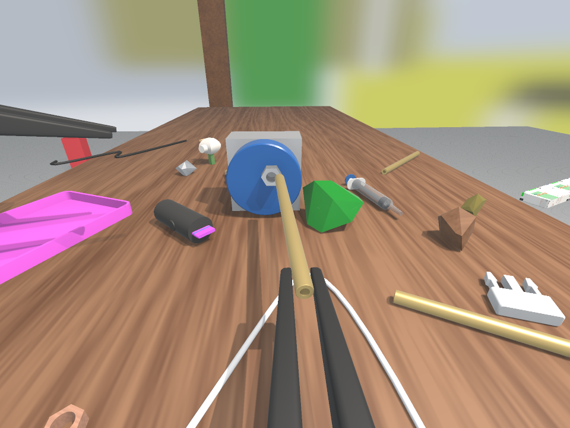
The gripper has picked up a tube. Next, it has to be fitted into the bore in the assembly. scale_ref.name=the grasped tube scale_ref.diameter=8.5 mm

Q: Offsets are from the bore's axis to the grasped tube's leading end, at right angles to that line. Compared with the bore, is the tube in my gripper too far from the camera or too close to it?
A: It's too close to the camera.
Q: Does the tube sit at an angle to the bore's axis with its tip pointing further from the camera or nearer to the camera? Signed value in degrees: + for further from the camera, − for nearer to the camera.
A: -1
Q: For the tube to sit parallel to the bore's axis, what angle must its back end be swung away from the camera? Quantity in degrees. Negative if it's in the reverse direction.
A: -1
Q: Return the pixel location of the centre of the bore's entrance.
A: (271, 177)
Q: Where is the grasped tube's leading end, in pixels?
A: (279, 178)
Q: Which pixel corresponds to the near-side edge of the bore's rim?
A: (271, 172)
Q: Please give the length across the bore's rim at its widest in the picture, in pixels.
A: 11
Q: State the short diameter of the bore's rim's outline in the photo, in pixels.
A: 10
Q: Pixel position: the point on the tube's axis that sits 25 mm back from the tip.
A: (282, 189)
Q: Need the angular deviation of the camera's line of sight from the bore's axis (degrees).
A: 19
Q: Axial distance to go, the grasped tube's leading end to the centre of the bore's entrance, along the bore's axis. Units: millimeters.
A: Unclear at this size: roughly 0 to 15 mm. A closer look would help.
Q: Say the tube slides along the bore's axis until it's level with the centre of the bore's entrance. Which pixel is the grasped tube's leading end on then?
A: (279, 175)
